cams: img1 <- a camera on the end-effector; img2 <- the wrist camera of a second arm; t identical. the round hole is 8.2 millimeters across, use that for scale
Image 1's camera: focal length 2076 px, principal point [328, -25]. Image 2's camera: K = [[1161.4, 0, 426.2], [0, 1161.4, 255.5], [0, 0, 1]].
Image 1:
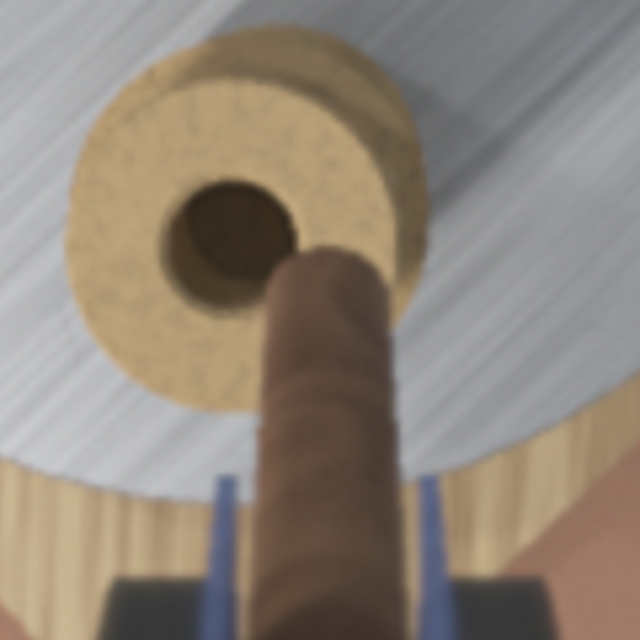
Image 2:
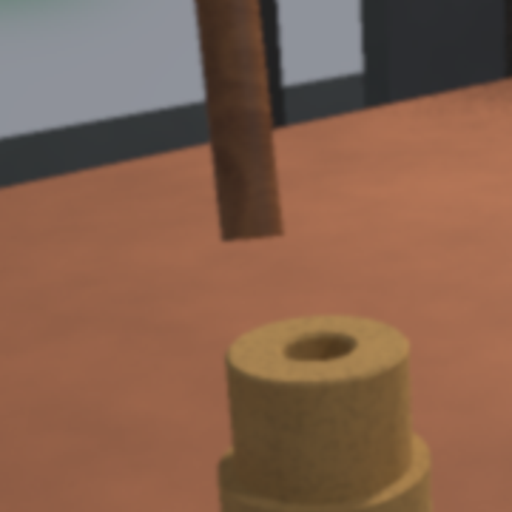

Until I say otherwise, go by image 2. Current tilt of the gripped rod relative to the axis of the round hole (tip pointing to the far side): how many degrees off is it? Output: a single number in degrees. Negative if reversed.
-18
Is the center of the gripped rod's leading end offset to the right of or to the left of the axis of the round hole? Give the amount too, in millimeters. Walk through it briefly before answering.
Tip at [252, 238], round hole at [317, 346]
Gap along the axis ≈ 12.9 mm
Pushed straight in, it lands at [261, 347]
Its miss has a component of 56.0 px left
Scale that way ≈ 8.87 px/mm
Offset = 56.0 / 8.87 = 6.3 mm
Answer: 6.3 mm left
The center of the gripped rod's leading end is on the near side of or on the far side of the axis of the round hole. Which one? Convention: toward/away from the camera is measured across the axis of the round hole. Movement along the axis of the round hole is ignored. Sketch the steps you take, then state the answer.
Tip at [252, 238], round hole at [317, 346]
Gap along the axis ≈ 12.9 mm
Pushed straight in, it lands at [261, 347]
Its miss has a component of 3.6 px to the far side
Scale that way ≈ 3.21 px/mm
Offset = 3.6 / 3.21 = 1.1 mm
Answer: Far side
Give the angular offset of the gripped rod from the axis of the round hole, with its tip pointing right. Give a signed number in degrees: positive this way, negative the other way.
+3
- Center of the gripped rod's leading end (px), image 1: [328, 302]
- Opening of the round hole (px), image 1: [232, 245]
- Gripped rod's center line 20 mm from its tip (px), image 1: [328, 502]
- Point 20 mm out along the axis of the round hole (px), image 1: [202, 296]
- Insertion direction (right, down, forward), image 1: [0.03, 0.00, 1.00]
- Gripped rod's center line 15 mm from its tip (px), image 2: [237, 103]
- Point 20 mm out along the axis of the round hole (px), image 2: [306, 174]
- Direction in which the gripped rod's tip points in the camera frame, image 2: [0.11, 0.99, 0.00]
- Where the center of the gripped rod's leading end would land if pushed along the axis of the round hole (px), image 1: [334, 269]
